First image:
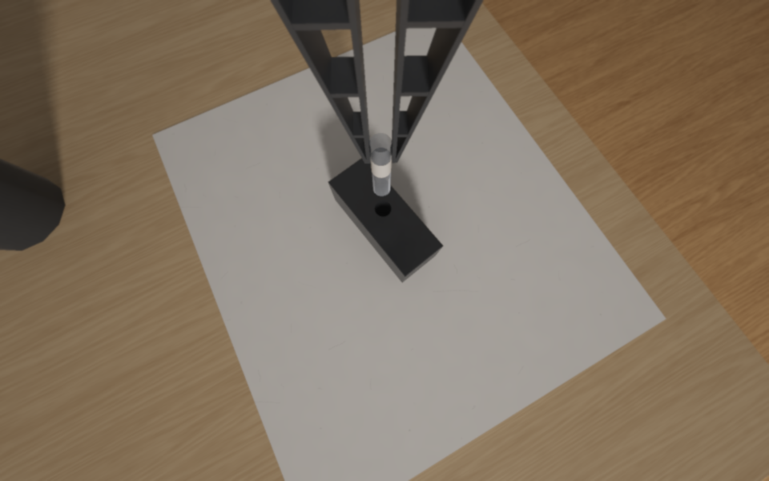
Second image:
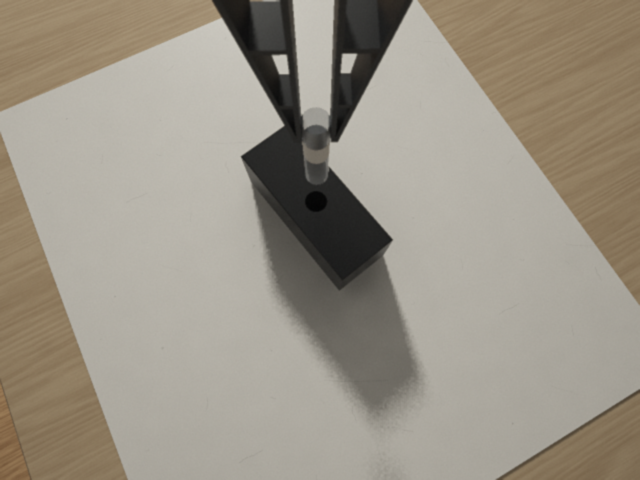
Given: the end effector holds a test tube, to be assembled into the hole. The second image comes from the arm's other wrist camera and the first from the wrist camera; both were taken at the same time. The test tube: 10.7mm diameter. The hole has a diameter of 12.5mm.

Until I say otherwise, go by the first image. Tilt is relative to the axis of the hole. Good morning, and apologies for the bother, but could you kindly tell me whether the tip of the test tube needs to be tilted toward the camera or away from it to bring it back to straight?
Away
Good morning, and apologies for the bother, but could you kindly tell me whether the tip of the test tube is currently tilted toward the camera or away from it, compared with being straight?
Toward
